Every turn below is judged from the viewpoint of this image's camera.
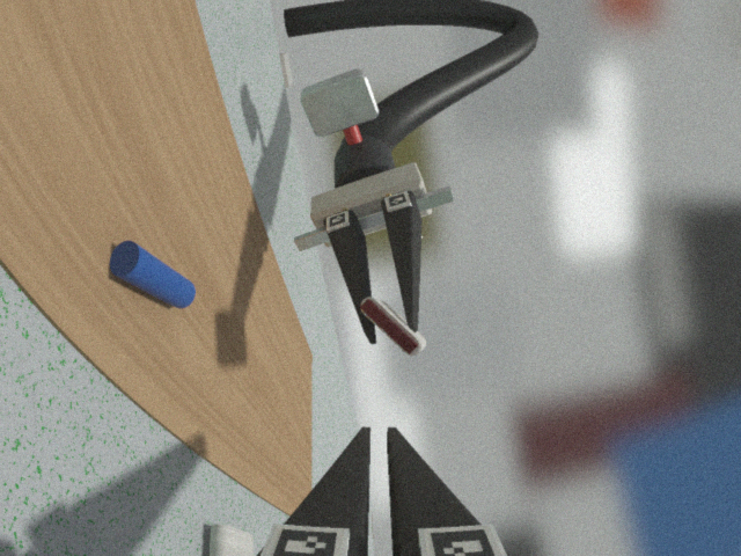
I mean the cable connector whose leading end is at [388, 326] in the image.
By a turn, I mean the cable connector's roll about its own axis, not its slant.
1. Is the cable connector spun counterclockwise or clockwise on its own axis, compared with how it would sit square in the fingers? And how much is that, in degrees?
Counterclockwise, 30.9°

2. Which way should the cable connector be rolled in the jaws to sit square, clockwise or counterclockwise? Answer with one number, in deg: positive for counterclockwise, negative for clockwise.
-30.9
